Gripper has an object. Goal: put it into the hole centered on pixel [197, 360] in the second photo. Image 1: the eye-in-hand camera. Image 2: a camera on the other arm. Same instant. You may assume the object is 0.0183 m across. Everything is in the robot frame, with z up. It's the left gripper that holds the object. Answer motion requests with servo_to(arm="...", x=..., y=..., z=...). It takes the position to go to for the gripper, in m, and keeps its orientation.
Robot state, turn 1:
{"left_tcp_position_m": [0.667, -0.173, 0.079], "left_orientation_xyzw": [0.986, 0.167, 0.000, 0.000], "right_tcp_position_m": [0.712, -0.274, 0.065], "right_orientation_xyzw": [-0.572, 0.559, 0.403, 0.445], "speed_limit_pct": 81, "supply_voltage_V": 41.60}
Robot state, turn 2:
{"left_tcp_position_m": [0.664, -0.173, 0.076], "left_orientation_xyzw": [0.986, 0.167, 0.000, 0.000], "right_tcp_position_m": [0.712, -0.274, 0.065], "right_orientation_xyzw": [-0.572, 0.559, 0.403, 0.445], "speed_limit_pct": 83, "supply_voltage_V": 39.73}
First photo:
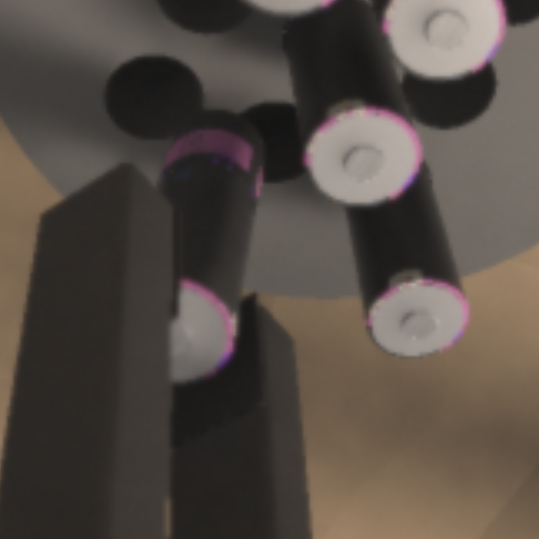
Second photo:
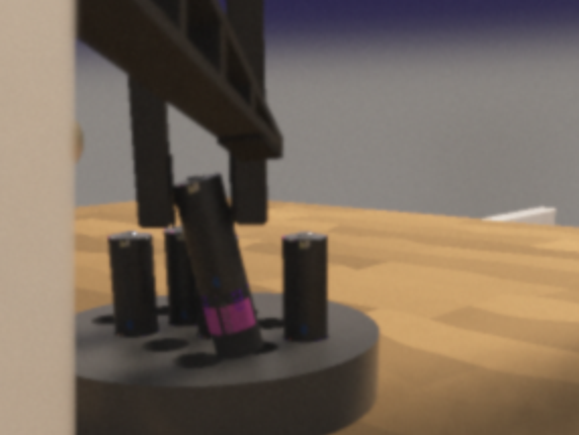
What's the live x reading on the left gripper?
0.664
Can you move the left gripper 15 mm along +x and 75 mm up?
servo_to(arm="left", x=0.679, y=-0.173, z=0.151)
